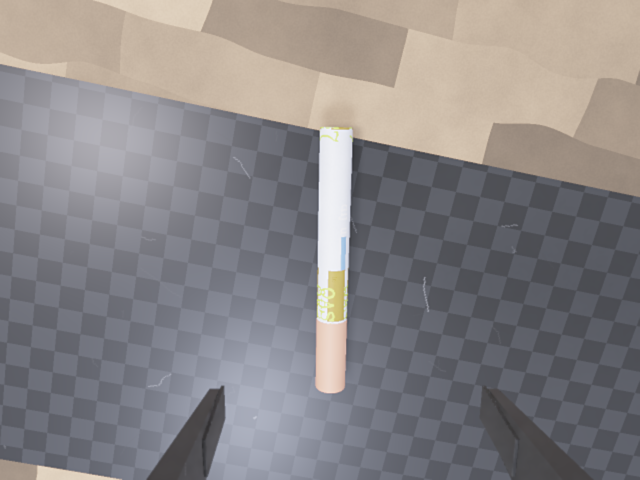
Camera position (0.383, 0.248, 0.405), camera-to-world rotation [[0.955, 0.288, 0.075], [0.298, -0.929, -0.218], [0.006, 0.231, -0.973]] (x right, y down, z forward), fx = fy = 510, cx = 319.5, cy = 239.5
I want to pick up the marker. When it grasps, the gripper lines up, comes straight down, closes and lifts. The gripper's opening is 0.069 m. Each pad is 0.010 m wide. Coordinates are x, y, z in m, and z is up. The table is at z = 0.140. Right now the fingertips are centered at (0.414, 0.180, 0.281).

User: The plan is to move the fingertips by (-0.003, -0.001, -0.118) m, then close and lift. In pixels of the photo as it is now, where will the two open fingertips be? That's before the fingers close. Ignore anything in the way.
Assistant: (260, 273) and (399, 273)

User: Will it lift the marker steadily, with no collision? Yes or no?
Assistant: No

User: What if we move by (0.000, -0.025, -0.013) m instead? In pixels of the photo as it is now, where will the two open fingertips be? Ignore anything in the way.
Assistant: (211, 450) and (437, 449)

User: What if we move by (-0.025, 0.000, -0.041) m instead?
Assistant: (175, 318) and (375, 318)

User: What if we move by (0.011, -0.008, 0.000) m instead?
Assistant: (255, 437) and (505, 437)

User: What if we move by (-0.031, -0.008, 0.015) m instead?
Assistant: (78, 429) and (366, 428)
